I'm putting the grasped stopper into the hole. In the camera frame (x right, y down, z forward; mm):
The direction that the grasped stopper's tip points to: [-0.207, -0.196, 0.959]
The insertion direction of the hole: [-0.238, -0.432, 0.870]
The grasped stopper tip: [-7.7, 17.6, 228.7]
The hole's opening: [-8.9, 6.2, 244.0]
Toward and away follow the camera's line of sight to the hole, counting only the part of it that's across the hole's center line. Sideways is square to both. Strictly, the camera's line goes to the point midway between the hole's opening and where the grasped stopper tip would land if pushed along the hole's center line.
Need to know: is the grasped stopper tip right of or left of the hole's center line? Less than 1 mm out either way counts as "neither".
left

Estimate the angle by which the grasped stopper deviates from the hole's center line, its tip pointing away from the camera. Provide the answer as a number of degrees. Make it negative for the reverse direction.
14

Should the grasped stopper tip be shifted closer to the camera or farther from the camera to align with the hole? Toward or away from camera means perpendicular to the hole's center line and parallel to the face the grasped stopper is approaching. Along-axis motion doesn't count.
closer
